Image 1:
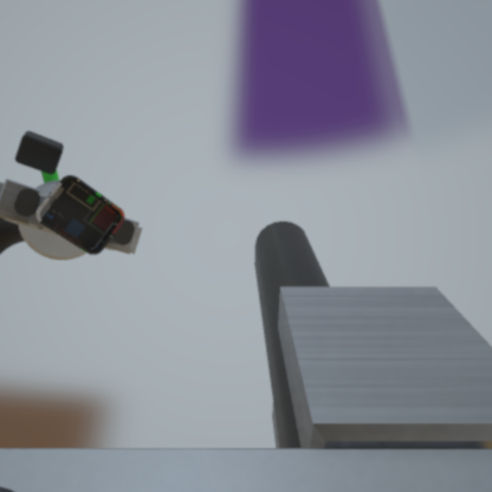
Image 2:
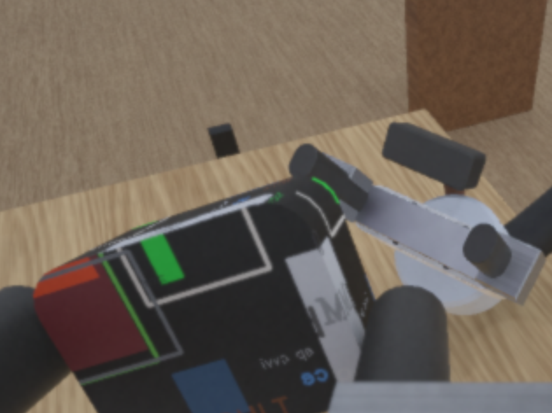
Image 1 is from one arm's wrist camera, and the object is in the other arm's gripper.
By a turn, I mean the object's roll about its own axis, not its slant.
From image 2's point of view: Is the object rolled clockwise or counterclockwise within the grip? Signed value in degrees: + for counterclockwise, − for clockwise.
17
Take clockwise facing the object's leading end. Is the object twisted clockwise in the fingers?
yes
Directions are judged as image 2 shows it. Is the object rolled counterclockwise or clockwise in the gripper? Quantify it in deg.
17° counterclockwise
